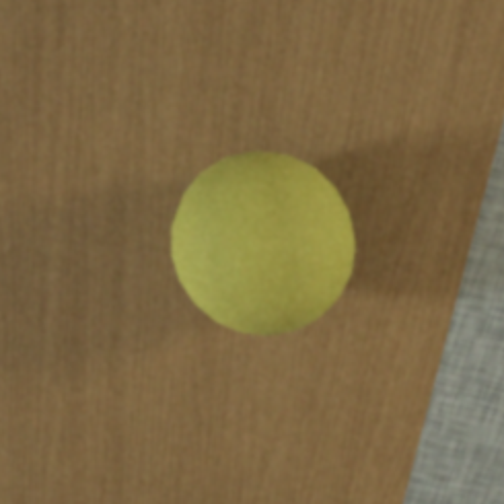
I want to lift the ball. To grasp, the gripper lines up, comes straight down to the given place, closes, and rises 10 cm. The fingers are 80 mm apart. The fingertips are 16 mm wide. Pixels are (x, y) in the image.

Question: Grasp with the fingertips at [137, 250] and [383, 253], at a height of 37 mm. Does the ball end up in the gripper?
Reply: Yes
